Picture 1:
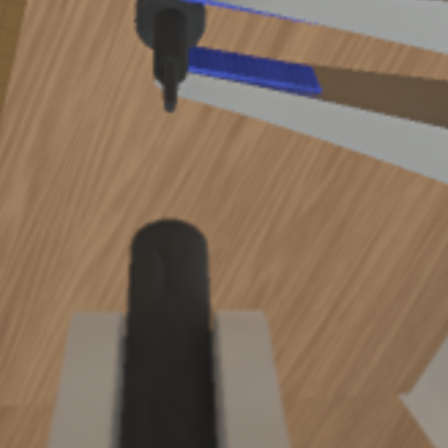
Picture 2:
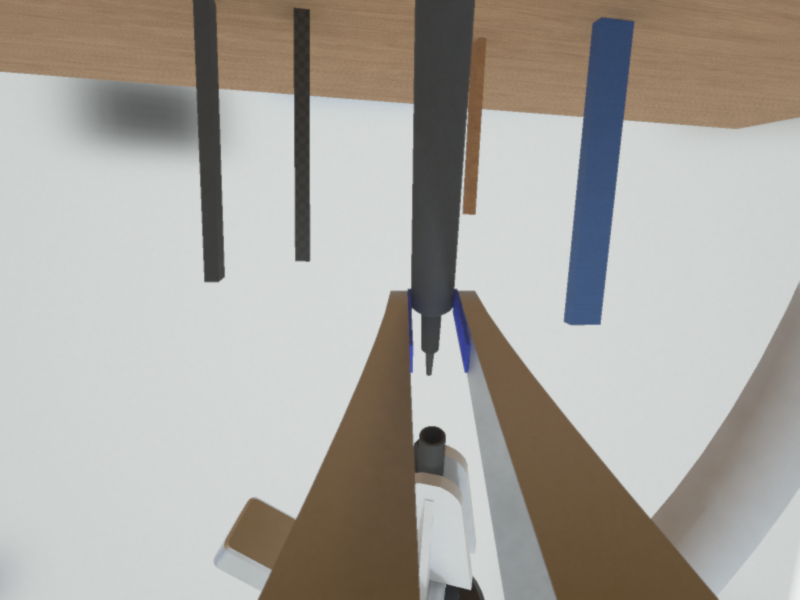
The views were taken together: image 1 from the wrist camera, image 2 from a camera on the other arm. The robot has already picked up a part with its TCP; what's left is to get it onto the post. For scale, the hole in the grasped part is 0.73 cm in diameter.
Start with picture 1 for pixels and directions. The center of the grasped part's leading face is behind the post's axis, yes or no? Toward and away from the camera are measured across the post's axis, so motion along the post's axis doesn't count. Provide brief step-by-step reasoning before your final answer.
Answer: Picture 1: leading end at [169, 247], post at [170, 107]
Picture 2: leading end at [432, 435], post at [428, 374]
Let g be the gap along the axis, d the offset away from picture 1's camera, and s the offset to the right in picture 1
s ≈ -0.1 mm
In picture 1 it looks 16.6 mm out along the axis: 0.54 g + 0.84 d = 16.6
In picture 2 it looks 20.8 mm out along the axis: 0.75 g + 0.1 d + 0.65 s = 20.8
Solving: g = 27.5 mm, d = 2.1 mm
So: Yes
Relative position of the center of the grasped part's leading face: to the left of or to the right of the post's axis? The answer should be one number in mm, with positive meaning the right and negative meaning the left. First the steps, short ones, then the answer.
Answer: Leading end at [169, 247], post at [170, 107]
Gap along the axis ≈ 27.5 mm
Pushed straight on, it lands at [169, 120]
Its miss has a component of 0.6 px to the left
Scale that way ≈ 6.9 px/mm
Offset = 0.6 / 6.9 = 0.1 mm
So: -0.1
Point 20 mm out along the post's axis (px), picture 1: [169, 193]
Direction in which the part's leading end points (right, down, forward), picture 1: [-0.01, -0.48, 0.88]
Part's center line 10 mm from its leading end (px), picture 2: [431, 454]
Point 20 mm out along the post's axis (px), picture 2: [427, 419]
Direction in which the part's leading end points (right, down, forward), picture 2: [-0.01, -0.84, -0.54]
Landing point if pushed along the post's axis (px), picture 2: [435, 375]
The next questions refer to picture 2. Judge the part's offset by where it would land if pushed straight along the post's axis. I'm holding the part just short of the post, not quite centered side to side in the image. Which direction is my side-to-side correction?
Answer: Leftward.
